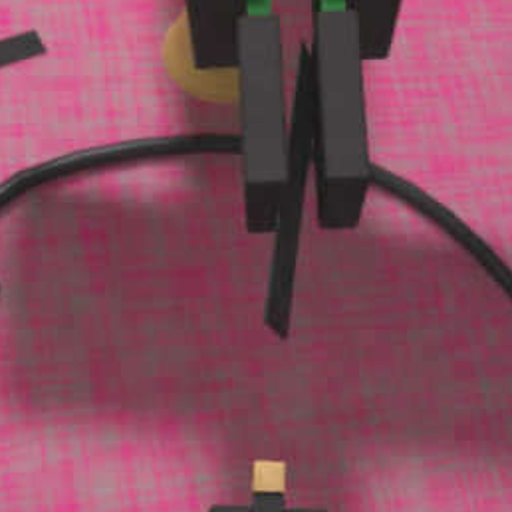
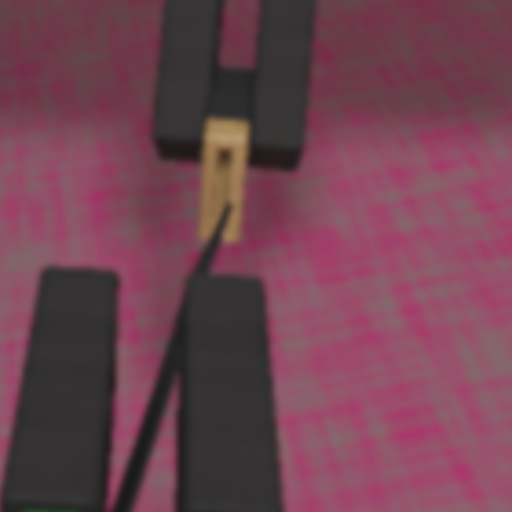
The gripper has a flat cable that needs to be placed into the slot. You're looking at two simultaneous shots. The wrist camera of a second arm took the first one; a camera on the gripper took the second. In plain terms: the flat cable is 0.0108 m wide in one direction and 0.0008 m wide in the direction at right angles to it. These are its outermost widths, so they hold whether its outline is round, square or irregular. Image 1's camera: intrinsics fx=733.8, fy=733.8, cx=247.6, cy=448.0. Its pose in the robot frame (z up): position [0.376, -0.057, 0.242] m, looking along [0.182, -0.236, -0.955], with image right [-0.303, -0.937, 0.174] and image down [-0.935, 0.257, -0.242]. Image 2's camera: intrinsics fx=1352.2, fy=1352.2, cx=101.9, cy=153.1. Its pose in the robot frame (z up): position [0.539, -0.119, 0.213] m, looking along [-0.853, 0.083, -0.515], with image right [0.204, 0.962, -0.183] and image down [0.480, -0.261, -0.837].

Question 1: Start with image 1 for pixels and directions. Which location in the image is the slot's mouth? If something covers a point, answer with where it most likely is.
[269, 467]
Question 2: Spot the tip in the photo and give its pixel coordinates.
[275, 331]
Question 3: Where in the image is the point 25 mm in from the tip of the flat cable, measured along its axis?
[292, 196]
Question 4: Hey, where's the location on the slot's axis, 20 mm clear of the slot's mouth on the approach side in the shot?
[273, 358]
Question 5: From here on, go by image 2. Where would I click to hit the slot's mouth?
[221, 191]
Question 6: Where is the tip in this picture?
[211, 240]
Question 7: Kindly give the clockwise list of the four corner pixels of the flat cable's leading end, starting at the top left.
[227, 201], [233, 204], [195, 278], [189, 276]
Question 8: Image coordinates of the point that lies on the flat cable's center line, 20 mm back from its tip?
[178, 338]
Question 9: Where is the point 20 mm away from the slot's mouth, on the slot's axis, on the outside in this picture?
[210, 272]
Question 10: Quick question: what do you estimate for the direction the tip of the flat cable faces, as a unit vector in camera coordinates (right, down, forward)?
[0.23, -0.42, 0.88]
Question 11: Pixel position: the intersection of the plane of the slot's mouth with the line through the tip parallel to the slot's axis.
[224, 148]
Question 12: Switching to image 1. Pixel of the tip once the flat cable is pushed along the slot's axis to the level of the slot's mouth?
[270, 462]
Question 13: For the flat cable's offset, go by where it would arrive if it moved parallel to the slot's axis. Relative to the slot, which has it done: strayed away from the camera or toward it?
toward
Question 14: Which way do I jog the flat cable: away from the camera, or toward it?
away
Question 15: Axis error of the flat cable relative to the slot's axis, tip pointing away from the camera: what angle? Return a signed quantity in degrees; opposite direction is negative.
1
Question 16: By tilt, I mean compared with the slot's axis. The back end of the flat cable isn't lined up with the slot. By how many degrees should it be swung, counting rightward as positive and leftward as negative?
-5°
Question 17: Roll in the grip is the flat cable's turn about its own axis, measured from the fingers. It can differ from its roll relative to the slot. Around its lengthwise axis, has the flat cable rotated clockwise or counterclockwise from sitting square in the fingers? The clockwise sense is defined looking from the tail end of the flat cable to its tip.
Clockwise
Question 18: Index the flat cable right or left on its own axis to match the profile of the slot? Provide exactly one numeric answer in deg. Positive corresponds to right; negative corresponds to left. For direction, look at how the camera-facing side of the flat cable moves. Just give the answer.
20
